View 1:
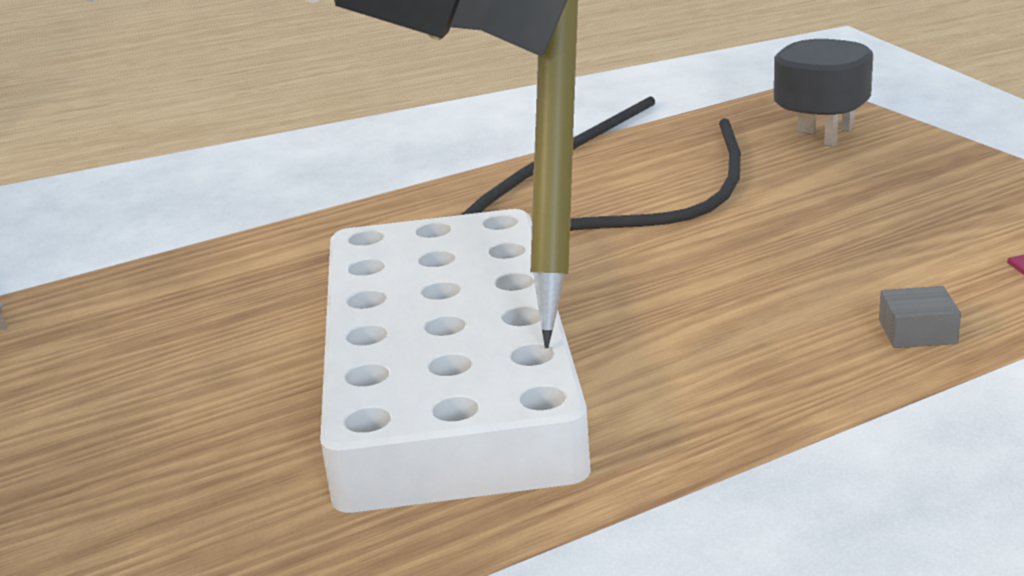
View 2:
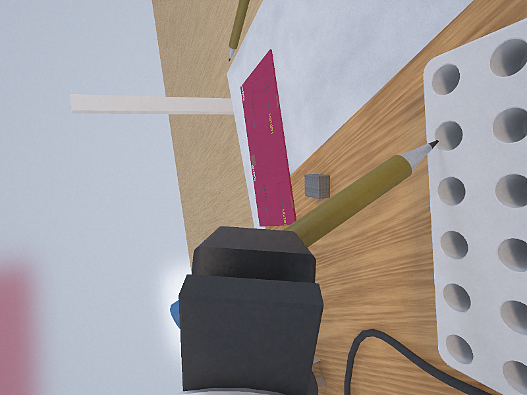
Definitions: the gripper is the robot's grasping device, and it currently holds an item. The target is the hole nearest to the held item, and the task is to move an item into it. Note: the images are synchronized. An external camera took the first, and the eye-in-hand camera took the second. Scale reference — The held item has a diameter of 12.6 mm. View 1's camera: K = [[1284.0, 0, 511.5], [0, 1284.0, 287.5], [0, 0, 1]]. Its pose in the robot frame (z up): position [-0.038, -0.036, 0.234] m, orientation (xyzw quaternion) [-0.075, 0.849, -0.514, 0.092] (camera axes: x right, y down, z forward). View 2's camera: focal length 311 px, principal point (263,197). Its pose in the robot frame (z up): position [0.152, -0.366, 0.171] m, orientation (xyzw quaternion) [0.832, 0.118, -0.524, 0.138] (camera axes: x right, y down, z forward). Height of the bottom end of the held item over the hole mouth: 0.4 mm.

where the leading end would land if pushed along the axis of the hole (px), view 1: (546,349)
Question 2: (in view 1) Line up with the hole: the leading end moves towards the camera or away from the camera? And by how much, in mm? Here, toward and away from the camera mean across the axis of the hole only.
2.1 mm towards
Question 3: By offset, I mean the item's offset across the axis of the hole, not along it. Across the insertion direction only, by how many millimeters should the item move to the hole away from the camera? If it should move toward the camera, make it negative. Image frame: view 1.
-2.1 mm
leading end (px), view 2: (437,141)
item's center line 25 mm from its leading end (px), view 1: (549,272)
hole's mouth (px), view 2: (447,136)
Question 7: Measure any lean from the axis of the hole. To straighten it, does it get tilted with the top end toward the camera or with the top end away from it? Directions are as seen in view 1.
Top toward
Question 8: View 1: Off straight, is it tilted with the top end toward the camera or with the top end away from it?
Top away
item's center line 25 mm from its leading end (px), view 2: (400,166)
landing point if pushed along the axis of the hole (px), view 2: (438,141)
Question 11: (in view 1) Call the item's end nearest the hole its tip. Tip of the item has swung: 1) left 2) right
1
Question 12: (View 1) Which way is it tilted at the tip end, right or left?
left
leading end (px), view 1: (546,348)
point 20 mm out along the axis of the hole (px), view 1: (527,299)
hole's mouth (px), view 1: (532,354)
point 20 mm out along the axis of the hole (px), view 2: (418,137)
